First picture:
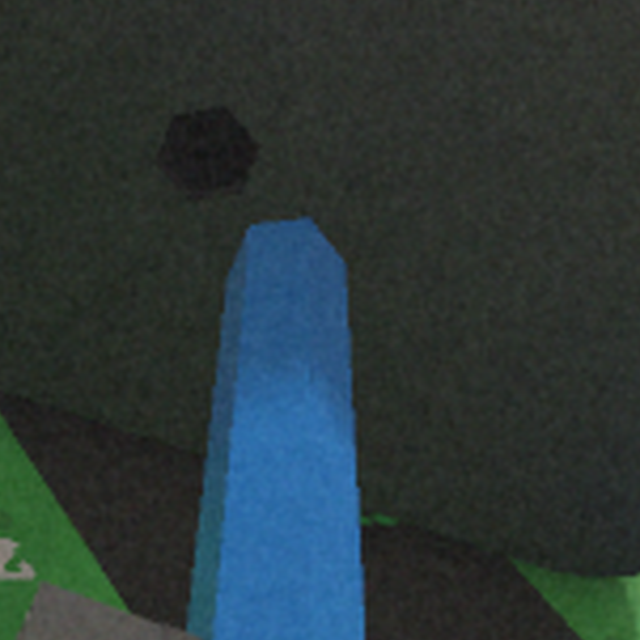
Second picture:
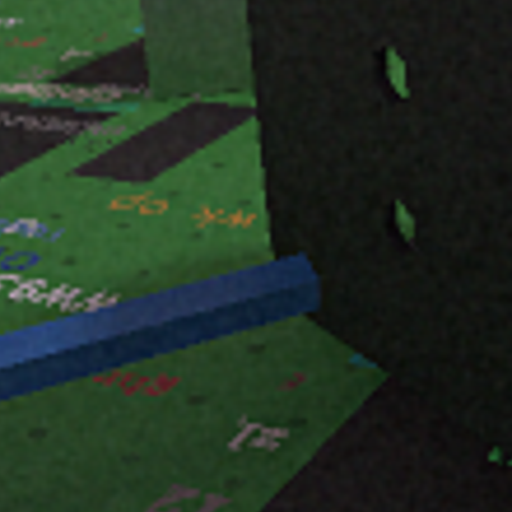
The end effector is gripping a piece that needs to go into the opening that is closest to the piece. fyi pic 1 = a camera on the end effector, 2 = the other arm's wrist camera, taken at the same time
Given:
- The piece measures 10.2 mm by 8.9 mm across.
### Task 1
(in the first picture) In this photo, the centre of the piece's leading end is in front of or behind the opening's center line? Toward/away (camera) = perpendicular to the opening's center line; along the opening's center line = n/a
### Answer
behind
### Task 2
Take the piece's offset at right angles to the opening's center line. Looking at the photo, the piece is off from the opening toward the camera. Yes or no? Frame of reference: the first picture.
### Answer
No
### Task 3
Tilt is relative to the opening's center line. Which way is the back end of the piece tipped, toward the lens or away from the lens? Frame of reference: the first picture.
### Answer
Toward the lens
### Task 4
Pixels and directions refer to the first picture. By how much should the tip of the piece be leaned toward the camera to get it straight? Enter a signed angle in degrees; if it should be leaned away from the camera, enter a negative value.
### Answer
3°
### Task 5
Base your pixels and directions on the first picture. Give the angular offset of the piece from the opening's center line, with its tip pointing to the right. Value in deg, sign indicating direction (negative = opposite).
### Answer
0
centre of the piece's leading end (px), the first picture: (286, 269)
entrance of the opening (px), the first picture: (207, 154)
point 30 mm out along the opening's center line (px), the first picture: (191, 270)
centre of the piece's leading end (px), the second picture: (304, 283)
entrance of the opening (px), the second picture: (399, 228)
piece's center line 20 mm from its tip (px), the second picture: (187, 315)
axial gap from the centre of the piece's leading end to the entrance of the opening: 23 mm
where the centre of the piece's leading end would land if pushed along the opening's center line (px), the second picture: (427, 242)
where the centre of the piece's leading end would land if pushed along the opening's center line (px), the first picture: (287, 180)
